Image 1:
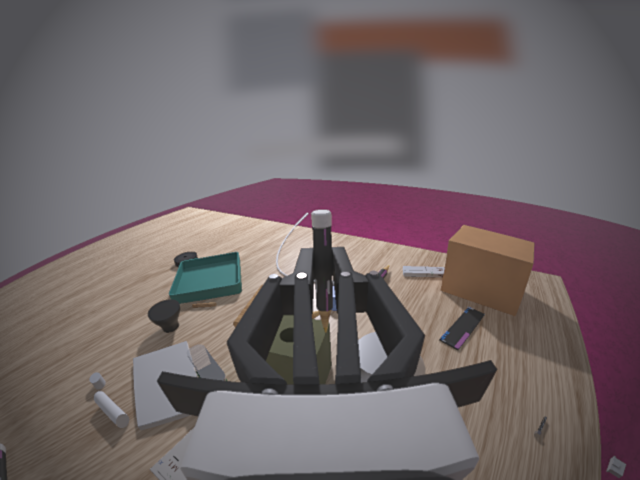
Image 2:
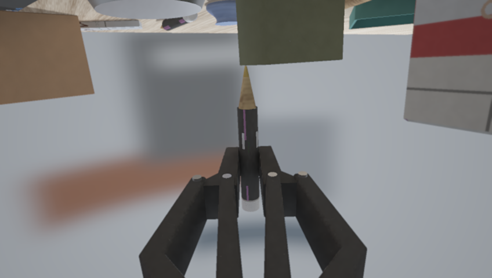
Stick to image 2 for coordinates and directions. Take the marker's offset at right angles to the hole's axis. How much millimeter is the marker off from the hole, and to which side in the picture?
29 mm to the left
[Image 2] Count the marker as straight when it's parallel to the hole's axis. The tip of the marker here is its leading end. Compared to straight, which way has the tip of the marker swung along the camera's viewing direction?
Toward the camera
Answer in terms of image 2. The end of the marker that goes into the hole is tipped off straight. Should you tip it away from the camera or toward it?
away
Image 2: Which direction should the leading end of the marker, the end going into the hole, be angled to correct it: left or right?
left
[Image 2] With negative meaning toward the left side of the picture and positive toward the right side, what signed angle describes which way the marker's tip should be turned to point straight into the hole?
-2°
